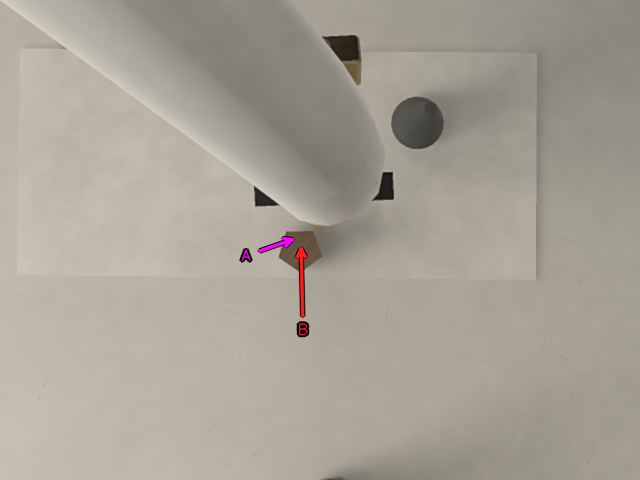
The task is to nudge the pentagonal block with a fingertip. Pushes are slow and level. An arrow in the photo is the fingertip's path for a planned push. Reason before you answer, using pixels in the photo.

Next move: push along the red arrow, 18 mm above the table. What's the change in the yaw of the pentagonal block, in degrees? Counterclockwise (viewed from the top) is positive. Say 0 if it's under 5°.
Center of mass: (300, 249)
Path: (302, 315) to (301, 248)
The line of the push goes through the center of mass.
That leaves almost no lever to turn it.
Answer: 0
